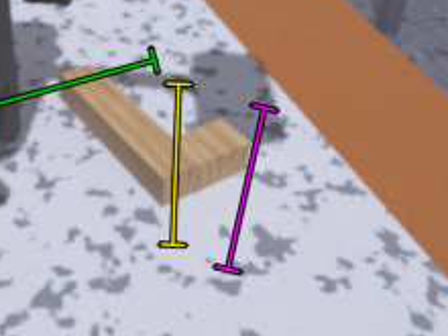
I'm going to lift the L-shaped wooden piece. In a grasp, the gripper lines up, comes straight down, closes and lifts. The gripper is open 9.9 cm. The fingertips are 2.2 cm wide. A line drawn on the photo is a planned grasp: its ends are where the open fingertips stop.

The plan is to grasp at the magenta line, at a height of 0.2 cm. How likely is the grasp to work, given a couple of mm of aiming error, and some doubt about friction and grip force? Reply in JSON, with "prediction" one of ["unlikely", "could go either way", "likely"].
{"prediction": "unlikely"}
